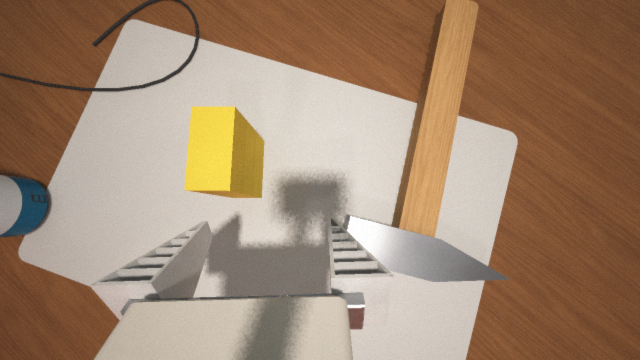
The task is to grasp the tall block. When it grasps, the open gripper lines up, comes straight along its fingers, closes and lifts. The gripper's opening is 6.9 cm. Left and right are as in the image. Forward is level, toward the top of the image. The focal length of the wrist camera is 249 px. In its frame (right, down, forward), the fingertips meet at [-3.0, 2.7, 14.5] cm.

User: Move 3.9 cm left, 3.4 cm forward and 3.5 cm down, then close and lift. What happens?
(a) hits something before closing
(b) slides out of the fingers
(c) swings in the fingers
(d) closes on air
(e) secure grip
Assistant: e

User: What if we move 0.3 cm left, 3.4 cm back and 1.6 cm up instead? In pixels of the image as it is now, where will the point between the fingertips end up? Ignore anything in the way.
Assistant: [253, 298]

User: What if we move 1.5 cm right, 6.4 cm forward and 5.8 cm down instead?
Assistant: [304, 145]
